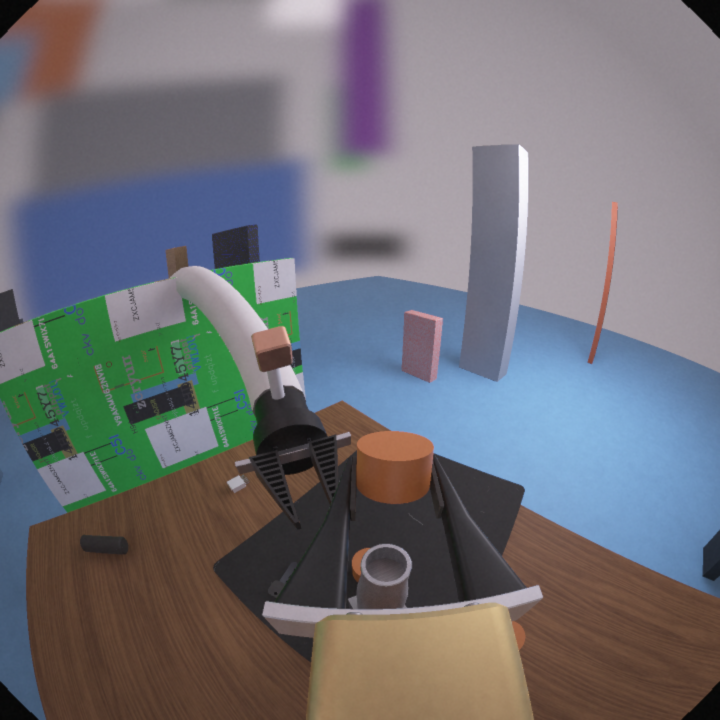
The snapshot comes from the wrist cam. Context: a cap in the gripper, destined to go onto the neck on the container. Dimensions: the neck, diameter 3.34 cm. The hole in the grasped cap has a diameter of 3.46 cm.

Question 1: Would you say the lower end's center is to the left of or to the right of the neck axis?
left
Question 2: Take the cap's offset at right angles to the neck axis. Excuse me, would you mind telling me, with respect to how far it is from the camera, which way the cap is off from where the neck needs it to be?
Too far from the camera
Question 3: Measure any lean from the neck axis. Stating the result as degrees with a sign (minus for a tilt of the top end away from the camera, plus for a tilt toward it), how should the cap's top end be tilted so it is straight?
+17°
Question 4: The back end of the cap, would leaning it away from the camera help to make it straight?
No
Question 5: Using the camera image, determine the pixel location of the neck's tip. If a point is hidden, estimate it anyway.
(386, 563)
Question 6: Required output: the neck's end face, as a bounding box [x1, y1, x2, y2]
[361, 544, 410, 584]
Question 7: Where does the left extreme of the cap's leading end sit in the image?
(356, 481)
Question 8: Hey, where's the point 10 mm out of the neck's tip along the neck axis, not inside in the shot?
(387, 557)
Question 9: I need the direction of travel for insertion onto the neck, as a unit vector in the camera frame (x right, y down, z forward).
[0.01, 0.91, 0.41]
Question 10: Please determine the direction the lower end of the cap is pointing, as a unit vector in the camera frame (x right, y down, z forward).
[-0.02, 0.99, 0.12]
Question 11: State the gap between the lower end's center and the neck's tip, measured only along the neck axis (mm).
71.7 mm
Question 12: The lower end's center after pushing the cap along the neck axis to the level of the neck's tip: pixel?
(385, 551)
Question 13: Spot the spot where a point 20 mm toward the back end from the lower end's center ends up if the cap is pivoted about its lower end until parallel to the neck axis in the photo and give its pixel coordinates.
(395, 455)
